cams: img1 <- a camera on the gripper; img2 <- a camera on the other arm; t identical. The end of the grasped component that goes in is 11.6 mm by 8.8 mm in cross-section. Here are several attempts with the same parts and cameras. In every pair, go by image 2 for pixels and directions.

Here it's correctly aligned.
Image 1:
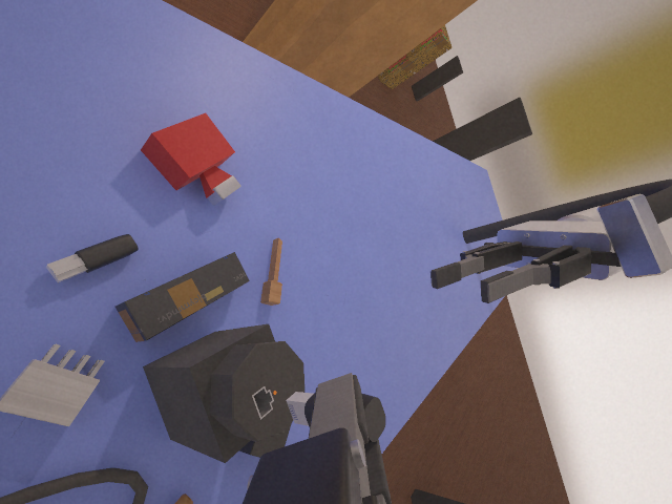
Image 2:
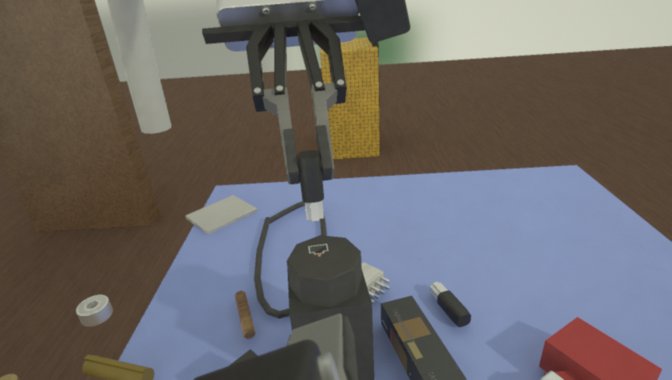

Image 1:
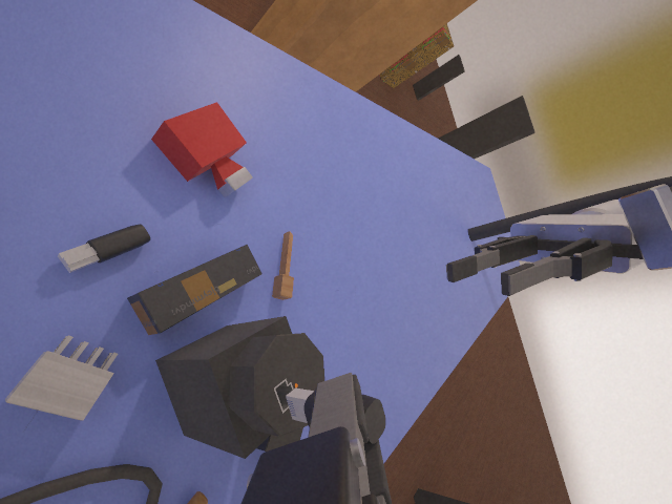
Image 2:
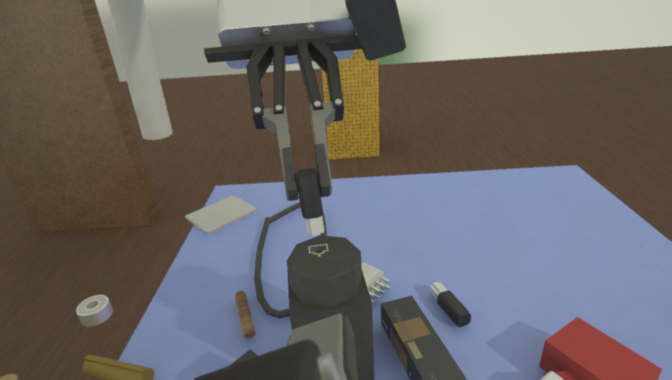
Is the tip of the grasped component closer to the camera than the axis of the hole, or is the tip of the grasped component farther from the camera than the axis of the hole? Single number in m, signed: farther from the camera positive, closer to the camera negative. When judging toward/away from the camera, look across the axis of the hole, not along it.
+0.0042
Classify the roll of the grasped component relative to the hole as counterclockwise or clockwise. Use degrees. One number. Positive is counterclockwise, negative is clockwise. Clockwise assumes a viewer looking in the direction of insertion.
-2
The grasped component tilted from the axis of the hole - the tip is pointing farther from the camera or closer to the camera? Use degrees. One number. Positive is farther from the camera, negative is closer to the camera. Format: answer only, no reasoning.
0
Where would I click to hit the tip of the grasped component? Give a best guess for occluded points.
(315, 231)
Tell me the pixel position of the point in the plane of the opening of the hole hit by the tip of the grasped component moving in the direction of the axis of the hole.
(317, 245)
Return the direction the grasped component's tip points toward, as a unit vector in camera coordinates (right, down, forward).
[0.12, 0.87, 0.47]

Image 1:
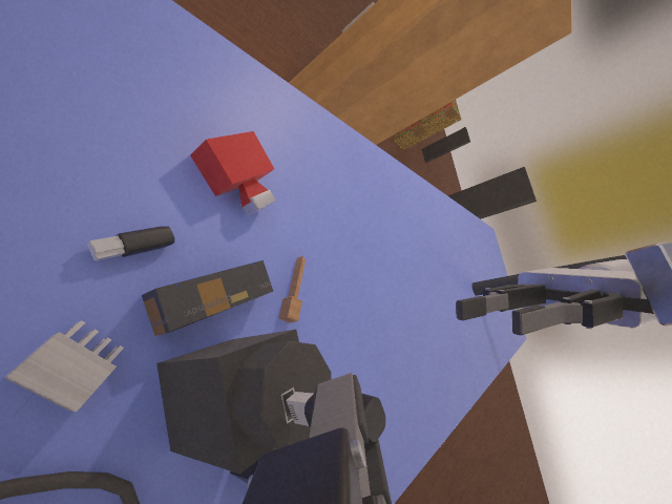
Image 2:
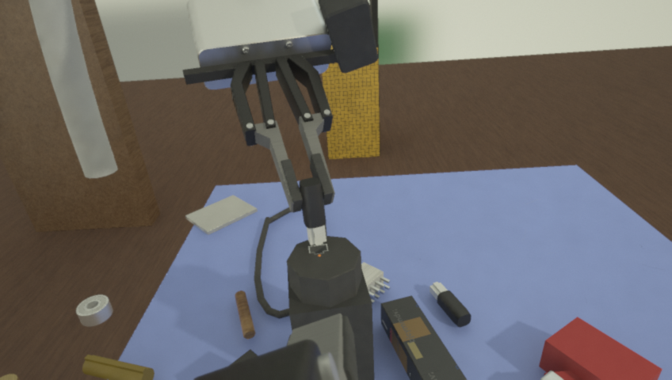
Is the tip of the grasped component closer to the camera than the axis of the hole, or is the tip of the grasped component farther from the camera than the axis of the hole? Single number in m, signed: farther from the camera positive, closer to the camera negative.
+0.0018
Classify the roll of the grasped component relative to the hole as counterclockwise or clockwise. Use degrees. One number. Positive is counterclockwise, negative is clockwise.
+11
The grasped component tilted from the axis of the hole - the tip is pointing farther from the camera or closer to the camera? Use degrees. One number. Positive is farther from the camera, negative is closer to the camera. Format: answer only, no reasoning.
-3
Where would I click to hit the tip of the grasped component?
(317, 241)
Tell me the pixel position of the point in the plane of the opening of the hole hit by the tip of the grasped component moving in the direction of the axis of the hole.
(318, 247)
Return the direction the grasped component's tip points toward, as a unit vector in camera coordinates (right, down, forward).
[0.09, 0.90, 0.43]

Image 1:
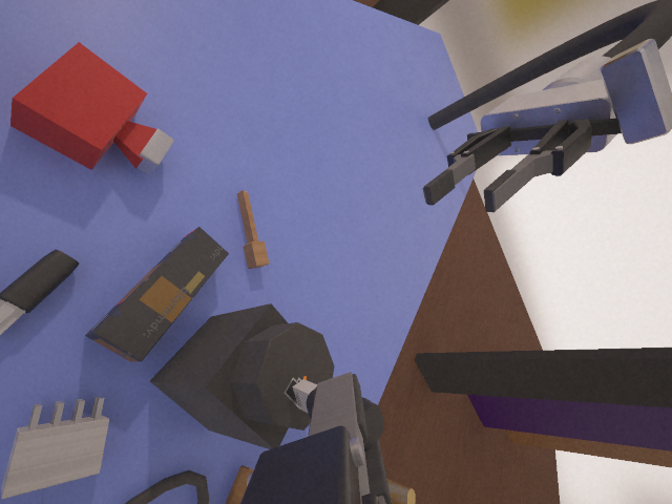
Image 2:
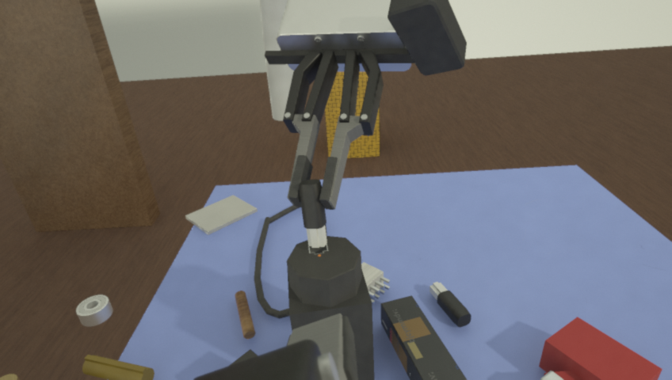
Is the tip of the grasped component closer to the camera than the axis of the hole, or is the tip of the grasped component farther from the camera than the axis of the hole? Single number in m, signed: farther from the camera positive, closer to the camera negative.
0.0000
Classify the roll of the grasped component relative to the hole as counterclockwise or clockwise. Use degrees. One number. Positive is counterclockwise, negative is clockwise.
-23
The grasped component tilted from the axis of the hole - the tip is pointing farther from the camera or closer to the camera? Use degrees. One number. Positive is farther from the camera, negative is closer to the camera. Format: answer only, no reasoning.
-11
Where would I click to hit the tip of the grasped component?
(317, 244)
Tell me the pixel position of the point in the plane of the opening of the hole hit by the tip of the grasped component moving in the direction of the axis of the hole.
(318, 248)
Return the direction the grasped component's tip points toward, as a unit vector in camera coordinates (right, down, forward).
[0.11, 0.95, 0.29]

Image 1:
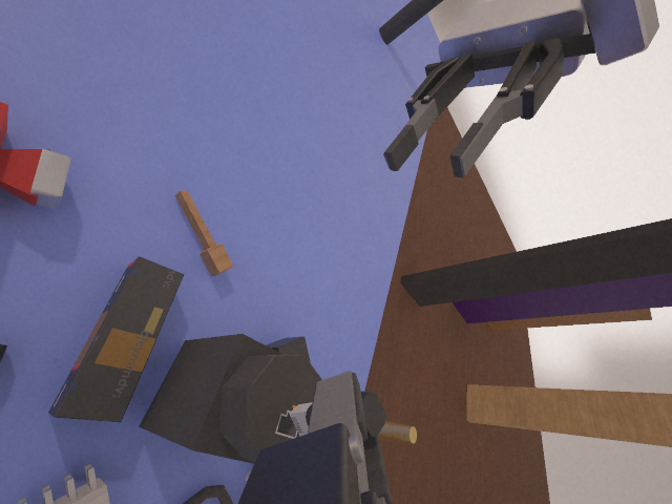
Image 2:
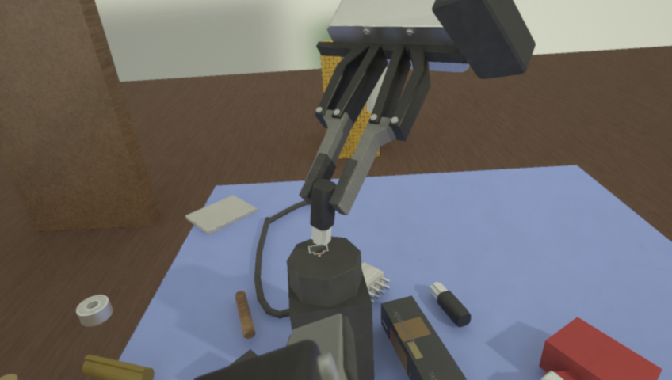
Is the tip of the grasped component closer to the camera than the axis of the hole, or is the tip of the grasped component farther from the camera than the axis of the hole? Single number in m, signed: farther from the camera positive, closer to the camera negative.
-0.0030
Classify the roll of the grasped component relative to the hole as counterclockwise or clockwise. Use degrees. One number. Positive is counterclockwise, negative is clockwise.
-41
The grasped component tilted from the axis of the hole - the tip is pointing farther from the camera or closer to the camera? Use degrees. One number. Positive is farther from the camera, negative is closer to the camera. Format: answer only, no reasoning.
+8
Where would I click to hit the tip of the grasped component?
(321, 240)
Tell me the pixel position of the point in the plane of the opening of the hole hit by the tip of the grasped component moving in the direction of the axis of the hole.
(322, 250)
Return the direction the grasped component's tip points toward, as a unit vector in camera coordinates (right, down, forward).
[-0.07, 0.82, 0.57]

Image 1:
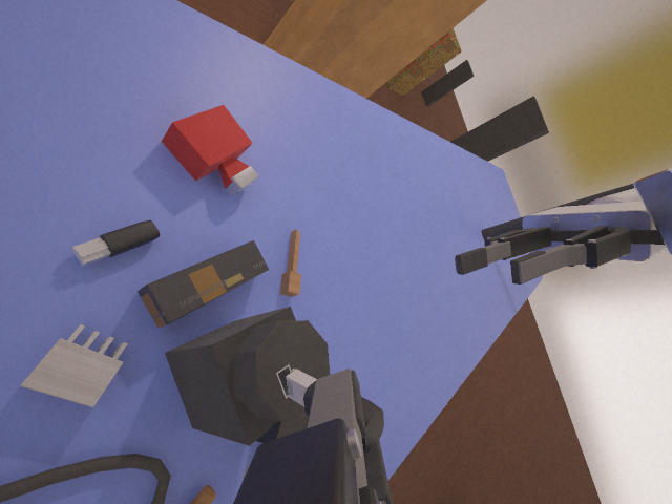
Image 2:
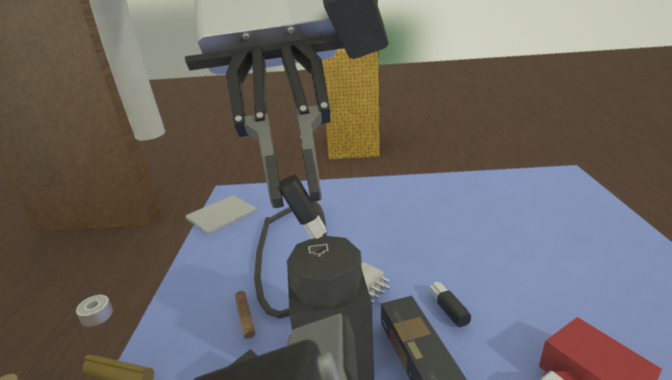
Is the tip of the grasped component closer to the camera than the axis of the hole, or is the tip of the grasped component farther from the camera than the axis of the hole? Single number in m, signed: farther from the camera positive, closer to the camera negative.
+0.0040
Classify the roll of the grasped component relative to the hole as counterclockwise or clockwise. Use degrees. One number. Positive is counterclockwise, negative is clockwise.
+1
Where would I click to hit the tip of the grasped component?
(318, 233)
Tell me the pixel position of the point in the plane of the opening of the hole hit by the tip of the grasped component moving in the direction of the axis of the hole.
(319, 245)
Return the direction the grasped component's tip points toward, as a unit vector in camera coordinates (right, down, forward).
[0.43, 0.79, 0.44]
